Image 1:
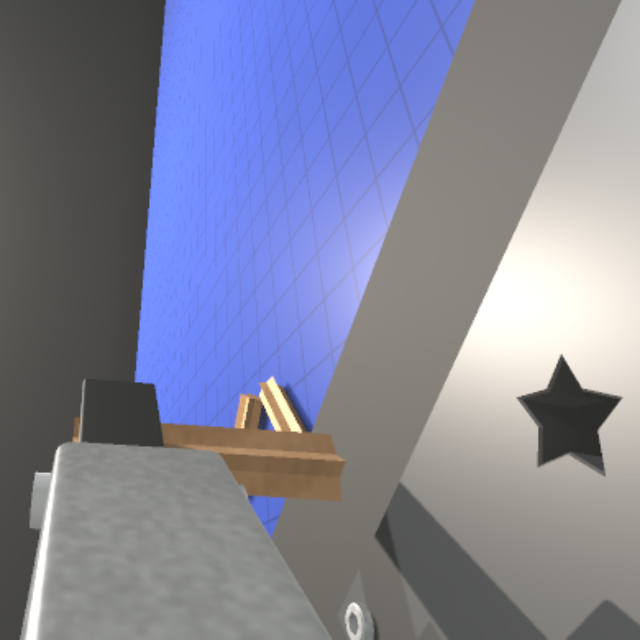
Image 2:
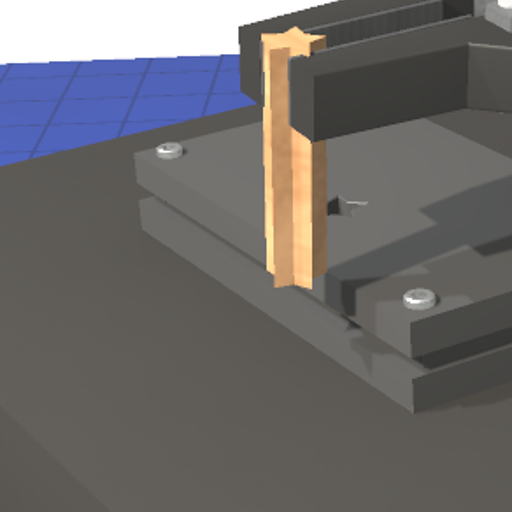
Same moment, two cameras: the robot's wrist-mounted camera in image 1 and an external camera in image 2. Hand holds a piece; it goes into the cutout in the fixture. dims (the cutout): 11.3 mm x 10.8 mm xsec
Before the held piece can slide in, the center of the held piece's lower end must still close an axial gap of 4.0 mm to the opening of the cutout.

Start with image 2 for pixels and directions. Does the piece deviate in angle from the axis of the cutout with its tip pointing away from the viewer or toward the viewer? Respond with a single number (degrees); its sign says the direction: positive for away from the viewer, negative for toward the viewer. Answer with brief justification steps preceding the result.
If it were straight, the piece would be seen about 67° from end-on
It's seen about 61° from end-on
Its tail end leans 67 - 61 = 6° toward the viewer, so its tip points away from the viewer
So: 6

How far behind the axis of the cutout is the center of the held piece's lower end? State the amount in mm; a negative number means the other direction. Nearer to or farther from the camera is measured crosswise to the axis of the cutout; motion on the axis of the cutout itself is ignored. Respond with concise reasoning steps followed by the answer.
Image 2: tip at (296, 275), cutout at (335, 207)
Image 1: tip at (332, 469), cutout at (565, 417)
Let g be the gap along the axis, d the offset away from image 2's camera, and s the offset to the right in image 2
s ≈ -7.8 mm
In image 2 it looks -11.1 mm out along the axis: 0.93 g + 0.37 d = -11.1
In image 1 it looks 29.6 mm out along the axis: 0.72 g - 0.59 d - 0.36 s = 29.6
Solving: g = 4.1 mm, d = -40.4 mm
So: -40.4

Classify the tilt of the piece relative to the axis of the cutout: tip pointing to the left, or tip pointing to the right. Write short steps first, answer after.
Tip at (296, 275)
30 mm back along its center line: (293, 112)
If it were straight, that would be at (284, 106)
The difference has a component of 9.0 px to the right
At about 6.19 px/mm, that's 9.0 / 6.19 = 1.5 mm
Its tail end leans asin(1.5 / 30) = 3° that way, so its tip points to the left
So: Left

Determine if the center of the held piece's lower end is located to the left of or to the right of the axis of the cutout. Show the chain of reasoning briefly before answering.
Tip at (296, 275), cutout at (335, 207)
Gap along the axis ≈ 4.0 mm
Pushed straight in, it lands at (297, 297)
Its miss has a component of 43.6 px to the left
Scale that way ≈ 5.6 px/mm
Offset = 43.6 / 5.6 = 7.8 mm
So: Left
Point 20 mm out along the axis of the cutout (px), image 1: (378, 386)
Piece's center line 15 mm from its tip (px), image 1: (241, 463)
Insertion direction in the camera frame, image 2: [0.06, 0.89, 0.45]
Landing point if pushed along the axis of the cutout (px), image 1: (355, 472)

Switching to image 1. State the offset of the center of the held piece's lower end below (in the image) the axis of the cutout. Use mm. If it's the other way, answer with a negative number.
10.5

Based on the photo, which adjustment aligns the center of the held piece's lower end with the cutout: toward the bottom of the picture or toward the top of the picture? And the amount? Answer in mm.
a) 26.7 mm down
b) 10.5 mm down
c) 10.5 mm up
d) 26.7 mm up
c
